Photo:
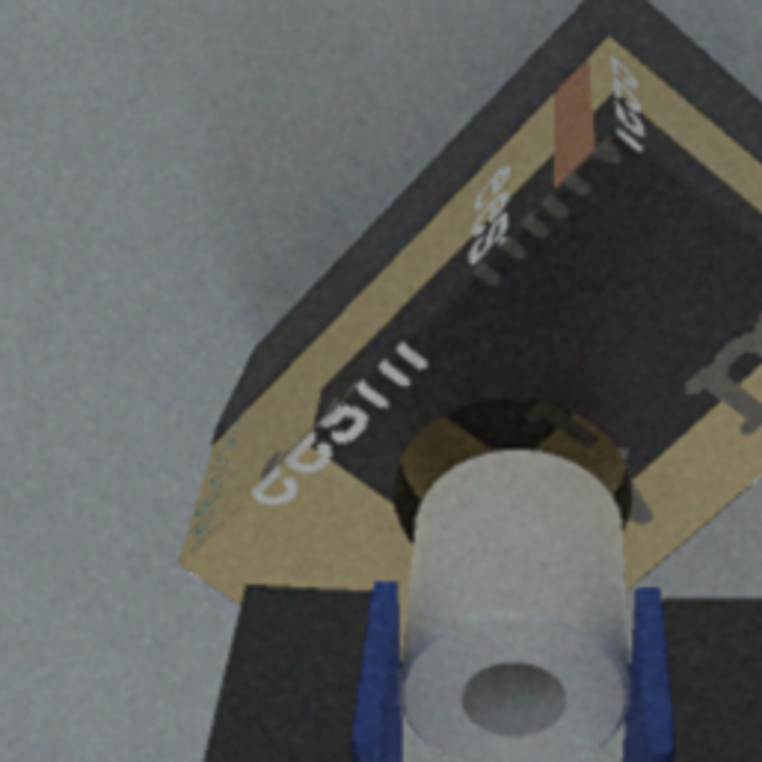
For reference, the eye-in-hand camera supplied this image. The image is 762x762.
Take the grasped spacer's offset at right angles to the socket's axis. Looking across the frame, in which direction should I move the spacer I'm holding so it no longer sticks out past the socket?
To the left.
